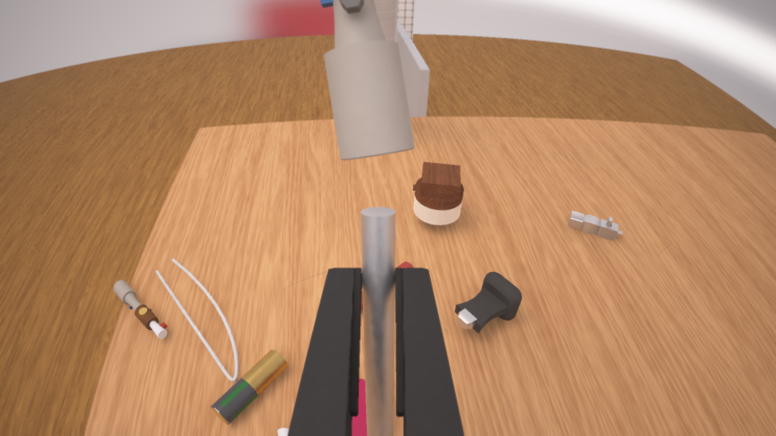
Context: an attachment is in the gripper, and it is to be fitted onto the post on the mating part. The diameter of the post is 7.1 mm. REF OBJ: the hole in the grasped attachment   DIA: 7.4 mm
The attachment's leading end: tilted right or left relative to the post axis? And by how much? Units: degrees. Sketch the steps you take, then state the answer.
Leading end at (377, 154)
30 mm back along its center line: (354, 7)
If it were straight, that would be at (377, 1)
The difference has a component of 23.5 px left
At about 5.15 px/mm, that's 23.5 / 5.15 = 4.6 mm
Its back end leans asin(4.6 / 30) = 9° that way, so its leading end points right
So: Right, 9°
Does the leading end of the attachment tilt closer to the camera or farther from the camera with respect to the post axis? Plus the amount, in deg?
Closer, 7°
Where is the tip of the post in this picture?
(378, 211)
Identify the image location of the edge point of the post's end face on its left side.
(360, 211)
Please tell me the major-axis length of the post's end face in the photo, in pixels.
35 px
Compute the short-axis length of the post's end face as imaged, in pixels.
10 px
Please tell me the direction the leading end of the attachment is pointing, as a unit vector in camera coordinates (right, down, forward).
[0.15, 0.97, 0.18]
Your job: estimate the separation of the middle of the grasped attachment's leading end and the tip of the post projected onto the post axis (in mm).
11.8 mm
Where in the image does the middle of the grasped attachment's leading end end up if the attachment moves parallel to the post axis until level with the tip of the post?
(378, 211)
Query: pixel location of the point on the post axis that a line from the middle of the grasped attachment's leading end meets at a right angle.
(377, 154)
